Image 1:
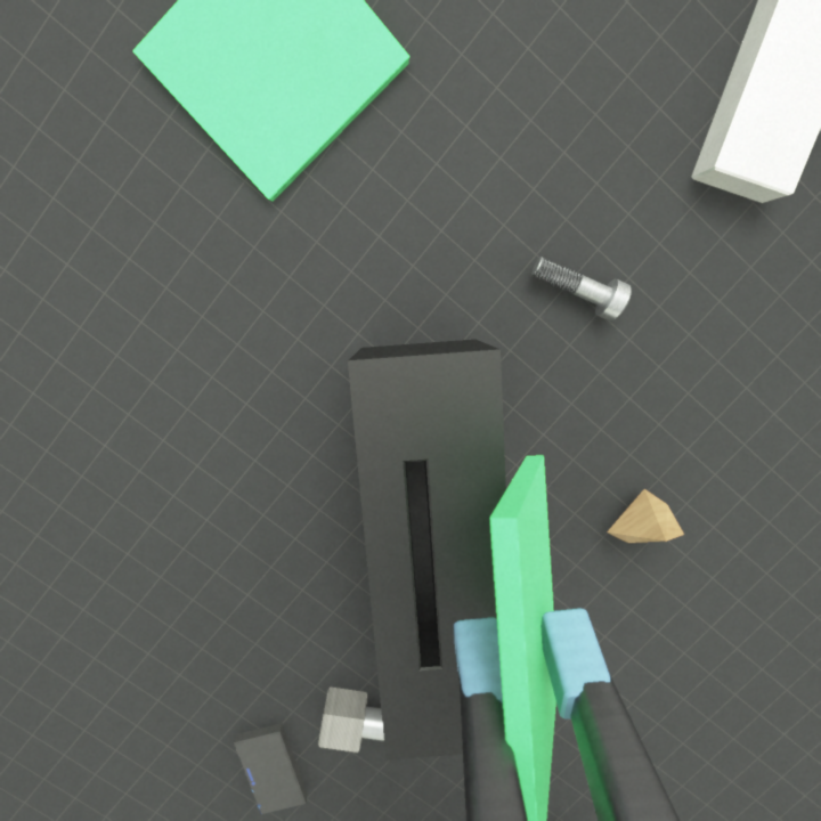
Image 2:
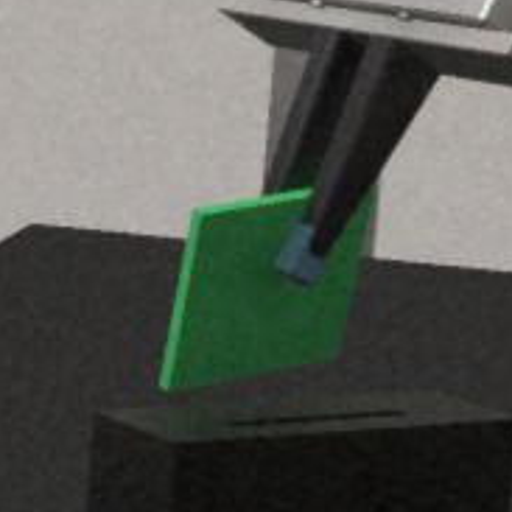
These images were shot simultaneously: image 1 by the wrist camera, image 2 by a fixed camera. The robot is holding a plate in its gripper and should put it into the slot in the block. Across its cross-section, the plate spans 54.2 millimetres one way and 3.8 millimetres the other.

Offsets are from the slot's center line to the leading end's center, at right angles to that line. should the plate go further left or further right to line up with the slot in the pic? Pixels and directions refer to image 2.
further right
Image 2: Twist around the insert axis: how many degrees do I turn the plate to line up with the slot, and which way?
2°, clockwise
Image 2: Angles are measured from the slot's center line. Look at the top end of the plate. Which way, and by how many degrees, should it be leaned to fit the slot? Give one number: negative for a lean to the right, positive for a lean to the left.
+6°
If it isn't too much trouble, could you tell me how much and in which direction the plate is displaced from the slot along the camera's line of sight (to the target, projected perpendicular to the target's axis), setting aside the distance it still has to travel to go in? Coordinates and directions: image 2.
21.5 mm away from the camera
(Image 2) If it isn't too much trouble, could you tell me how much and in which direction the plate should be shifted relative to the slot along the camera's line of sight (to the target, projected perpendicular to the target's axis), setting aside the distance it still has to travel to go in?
21.5 mm toward the camera
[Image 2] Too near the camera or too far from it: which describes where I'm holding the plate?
Too far from it.
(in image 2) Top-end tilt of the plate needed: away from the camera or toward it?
The top end needs tilting 19° away from the camera.
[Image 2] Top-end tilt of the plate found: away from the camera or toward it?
The top end is tilted 19° toward the camera.
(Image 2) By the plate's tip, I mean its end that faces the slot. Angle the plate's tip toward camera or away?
toward
